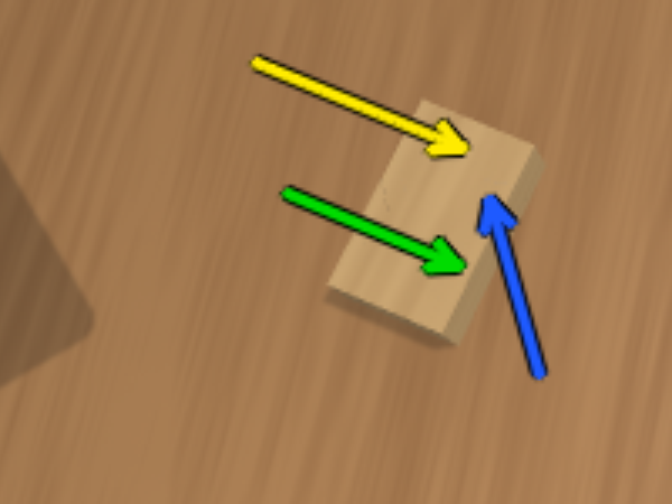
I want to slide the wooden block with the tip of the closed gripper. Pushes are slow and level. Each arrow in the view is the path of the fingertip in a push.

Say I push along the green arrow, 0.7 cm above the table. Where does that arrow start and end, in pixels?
From (287, 193) to (457, 265)

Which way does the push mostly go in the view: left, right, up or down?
right

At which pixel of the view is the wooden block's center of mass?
(440, 223)

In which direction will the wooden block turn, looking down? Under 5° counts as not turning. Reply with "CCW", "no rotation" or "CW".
CCW
